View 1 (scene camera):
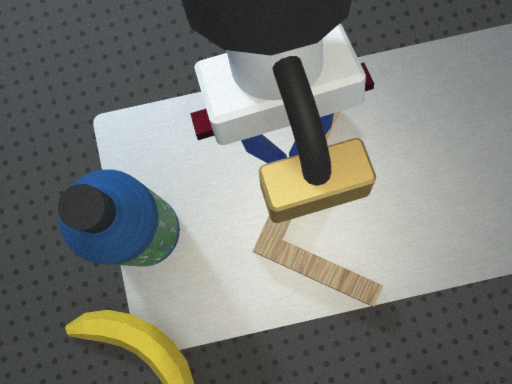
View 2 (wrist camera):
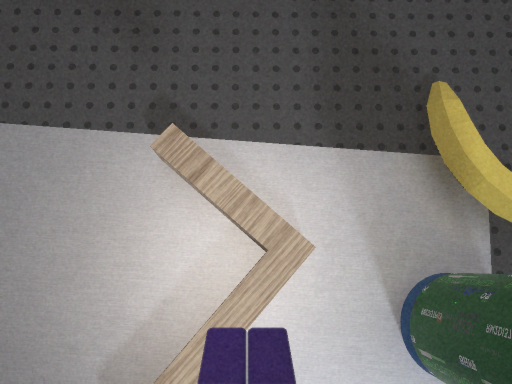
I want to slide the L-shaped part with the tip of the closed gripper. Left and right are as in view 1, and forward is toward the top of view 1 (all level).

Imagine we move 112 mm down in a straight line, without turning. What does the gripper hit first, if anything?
Nothing
